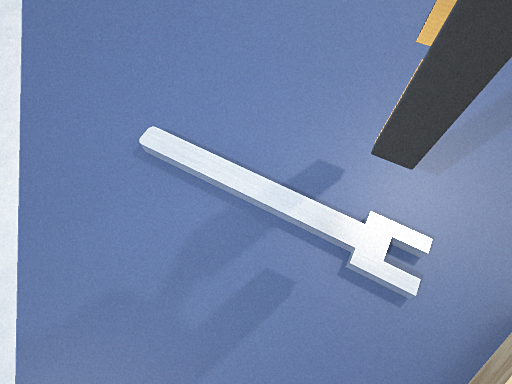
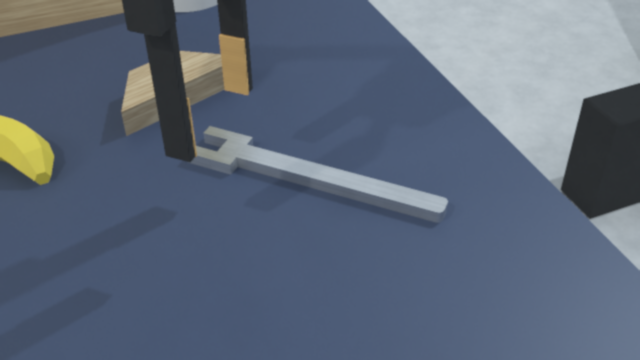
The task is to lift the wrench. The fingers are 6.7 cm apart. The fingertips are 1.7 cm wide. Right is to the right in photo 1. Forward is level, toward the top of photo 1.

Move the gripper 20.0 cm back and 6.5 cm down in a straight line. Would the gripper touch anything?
Yes
